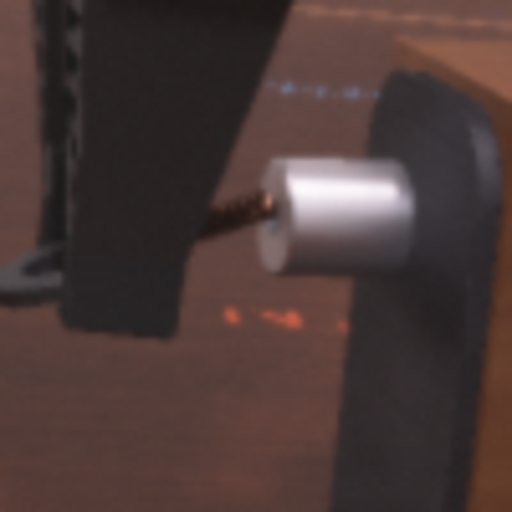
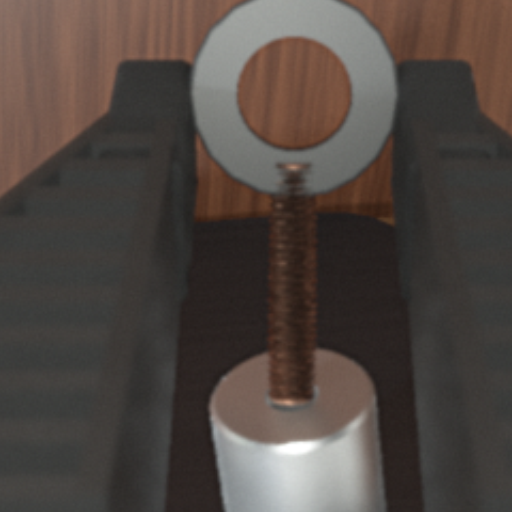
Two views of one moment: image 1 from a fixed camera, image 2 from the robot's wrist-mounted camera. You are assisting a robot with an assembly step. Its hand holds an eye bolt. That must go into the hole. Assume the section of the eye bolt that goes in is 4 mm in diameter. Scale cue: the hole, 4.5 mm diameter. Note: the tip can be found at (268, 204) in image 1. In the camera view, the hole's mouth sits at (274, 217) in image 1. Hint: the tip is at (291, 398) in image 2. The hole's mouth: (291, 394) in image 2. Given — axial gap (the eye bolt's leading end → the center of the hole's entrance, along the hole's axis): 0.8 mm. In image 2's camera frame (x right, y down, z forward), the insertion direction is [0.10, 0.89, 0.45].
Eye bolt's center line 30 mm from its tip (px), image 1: (21, 283)
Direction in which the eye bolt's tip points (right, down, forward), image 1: [0.95, -0.31, 0.08]
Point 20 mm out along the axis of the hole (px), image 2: (266, 185)
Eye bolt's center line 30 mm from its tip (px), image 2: (294, 31)
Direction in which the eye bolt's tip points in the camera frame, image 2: [-0.01, 0.99, 0.10]
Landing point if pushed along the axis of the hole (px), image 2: (292, 405)
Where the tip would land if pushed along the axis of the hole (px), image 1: (275, 204)
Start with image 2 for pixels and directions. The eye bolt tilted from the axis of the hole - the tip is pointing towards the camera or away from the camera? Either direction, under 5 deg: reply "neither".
Towards
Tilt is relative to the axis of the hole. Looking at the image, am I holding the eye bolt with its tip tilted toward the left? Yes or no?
Yes
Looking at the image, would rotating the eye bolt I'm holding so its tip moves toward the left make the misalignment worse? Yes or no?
Yes
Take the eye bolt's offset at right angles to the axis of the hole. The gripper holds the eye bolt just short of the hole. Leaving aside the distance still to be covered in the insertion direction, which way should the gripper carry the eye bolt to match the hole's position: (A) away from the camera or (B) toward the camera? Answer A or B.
A
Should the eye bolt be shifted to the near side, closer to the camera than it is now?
No
